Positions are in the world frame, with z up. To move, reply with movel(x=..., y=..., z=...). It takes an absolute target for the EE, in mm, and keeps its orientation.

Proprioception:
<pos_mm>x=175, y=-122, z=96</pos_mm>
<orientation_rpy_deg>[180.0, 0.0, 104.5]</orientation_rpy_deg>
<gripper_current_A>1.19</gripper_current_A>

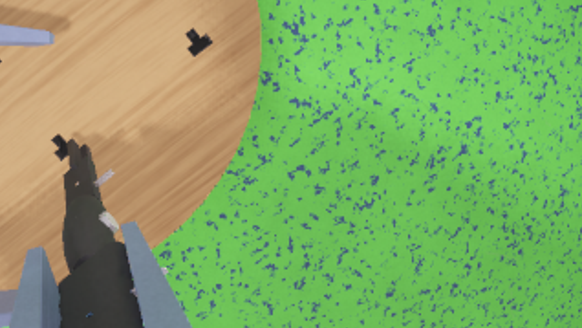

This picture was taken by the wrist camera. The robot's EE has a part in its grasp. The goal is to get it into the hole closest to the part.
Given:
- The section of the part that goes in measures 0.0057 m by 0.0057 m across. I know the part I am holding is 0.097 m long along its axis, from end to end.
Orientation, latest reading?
[180.0, 0.0, 104.5]

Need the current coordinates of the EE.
x=175, y=-122, z=96
